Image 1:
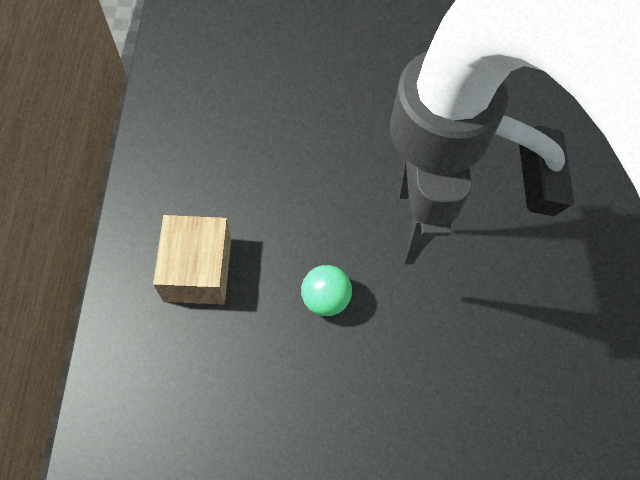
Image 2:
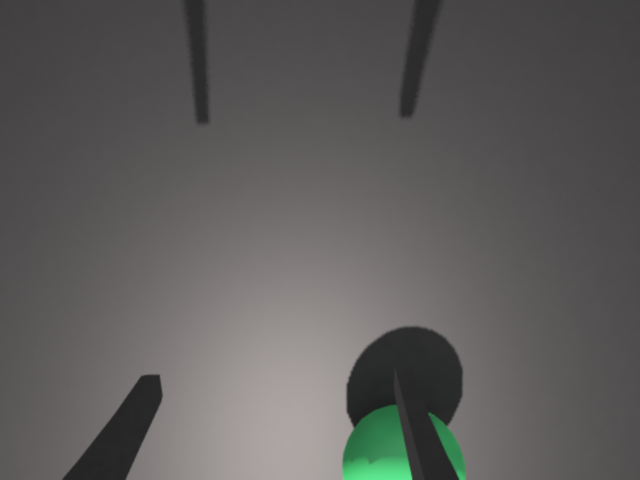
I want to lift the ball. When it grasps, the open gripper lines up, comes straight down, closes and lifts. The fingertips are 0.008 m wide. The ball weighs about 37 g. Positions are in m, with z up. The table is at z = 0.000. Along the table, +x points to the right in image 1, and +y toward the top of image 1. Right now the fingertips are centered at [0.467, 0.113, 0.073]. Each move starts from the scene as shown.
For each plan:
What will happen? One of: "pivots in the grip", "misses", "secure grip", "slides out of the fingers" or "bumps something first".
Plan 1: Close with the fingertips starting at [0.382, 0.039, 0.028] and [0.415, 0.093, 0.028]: secure grip
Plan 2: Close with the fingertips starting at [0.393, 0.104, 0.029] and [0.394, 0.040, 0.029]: secure grip
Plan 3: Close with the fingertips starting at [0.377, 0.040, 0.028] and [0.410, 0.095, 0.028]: secure grip
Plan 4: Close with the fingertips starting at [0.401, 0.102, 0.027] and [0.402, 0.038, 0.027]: secure grip
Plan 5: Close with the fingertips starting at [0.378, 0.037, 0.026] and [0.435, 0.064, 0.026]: slides out of the fingers
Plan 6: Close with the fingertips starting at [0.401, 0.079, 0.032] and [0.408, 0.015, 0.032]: bumps something first
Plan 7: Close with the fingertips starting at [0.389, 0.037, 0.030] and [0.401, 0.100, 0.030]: secure grip
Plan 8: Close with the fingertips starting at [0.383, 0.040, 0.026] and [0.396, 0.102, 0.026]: secure grip
